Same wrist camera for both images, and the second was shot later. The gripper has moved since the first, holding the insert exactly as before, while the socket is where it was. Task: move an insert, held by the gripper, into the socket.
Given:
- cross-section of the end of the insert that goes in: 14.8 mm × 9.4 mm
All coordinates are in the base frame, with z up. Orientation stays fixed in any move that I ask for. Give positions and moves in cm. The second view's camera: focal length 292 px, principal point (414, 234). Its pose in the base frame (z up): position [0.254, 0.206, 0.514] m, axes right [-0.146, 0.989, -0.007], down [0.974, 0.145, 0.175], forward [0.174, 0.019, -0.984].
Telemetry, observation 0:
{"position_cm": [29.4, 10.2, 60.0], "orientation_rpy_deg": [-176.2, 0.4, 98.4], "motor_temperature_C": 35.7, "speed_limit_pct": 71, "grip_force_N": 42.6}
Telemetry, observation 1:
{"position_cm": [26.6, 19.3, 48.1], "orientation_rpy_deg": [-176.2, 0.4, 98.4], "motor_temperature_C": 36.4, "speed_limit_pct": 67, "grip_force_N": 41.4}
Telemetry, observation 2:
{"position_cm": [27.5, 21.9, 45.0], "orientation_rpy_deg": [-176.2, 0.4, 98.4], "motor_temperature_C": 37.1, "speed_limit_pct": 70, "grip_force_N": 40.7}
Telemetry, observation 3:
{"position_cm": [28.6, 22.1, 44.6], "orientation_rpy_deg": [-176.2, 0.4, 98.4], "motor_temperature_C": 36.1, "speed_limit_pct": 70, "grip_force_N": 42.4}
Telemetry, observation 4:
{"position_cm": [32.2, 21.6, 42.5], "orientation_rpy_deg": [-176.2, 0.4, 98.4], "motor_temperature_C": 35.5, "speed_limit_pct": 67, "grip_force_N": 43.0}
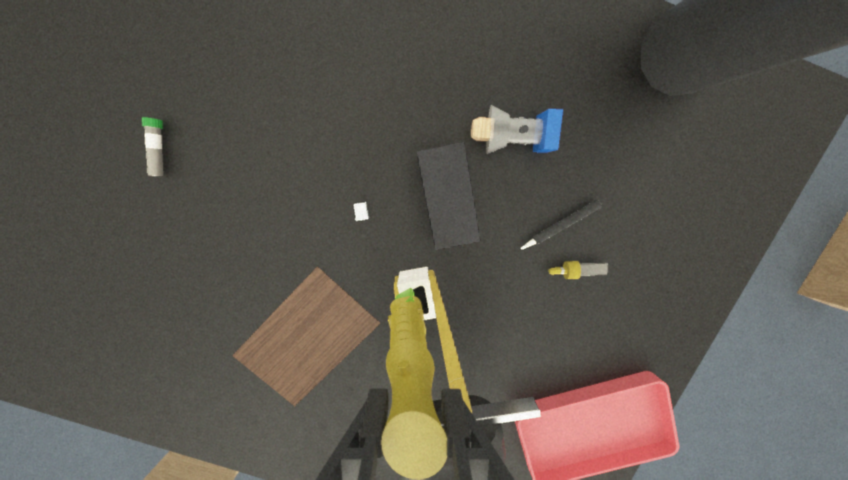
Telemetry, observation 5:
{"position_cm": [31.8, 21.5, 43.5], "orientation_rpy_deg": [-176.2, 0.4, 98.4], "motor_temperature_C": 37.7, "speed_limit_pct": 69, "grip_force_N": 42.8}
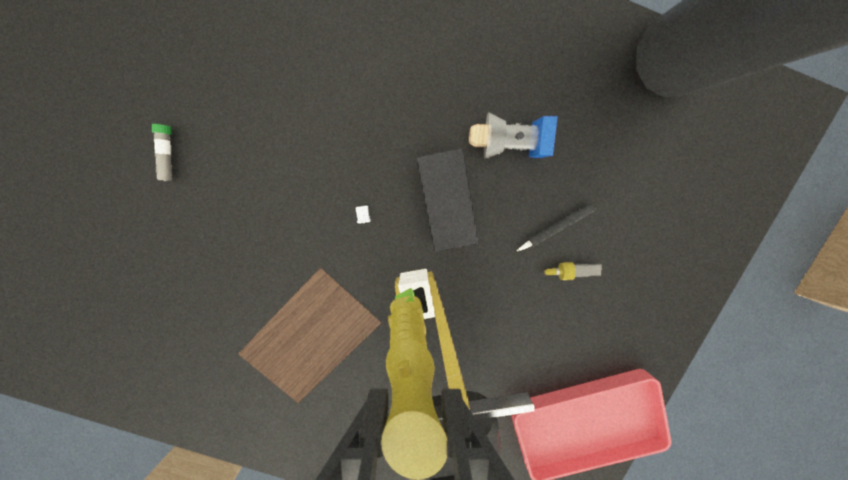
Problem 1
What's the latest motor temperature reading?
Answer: 37.7 C

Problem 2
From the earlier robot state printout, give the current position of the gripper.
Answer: [31.8, 21.5, 43.5]
